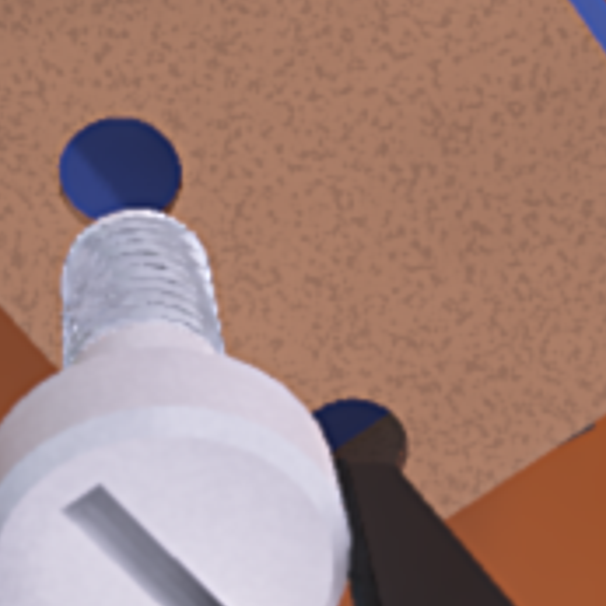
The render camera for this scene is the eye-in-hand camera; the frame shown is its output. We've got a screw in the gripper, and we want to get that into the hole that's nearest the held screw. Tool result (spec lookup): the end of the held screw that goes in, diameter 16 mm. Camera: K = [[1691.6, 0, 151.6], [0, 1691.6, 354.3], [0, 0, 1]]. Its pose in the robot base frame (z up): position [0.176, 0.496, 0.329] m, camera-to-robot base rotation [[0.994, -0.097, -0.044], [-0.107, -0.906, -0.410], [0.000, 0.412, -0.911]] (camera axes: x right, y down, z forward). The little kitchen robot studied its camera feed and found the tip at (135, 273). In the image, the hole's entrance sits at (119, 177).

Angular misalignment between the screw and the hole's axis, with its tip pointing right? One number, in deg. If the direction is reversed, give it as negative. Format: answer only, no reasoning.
-3.2
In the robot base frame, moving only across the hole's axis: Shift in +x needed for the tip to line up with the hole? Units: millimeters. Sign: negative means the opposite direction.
-3
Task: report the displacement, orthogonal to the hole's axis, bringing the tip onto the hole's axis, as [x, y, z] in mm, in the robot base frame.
[-2.9, -3.6, 0.0]
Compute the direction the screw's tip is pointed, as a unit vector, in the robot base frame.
[-0.04, 0.12, -0.99]
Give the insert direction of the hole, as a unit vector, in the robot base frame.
[0.00, 0.00, -1.00]
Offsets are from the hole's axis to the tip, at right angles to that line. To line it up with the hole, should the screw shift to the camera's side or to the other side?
the other side
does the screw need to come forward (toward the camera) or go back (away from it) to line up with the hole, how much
back, 4 mm
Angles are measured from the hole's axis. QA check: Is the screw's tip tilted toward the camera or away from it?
The tip is tilted 6.5° toward the camera.
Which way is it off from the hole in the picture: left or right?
Right
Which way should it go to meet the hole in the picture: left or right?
Left
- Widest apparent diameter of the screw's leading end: 137 px
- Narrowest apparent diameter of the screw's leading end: 120 px
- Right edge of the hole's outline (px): (182, 179)
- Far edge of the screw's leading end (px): (132, 333)
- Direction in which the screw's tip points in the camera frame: [-0.05, -0.51, 0.86]
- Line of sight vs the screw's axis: 28.3°
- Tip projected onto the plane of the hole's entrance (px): (138, 148)
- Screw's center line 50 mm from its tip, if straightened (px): (130, 509)
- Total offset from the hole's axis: 5 mm
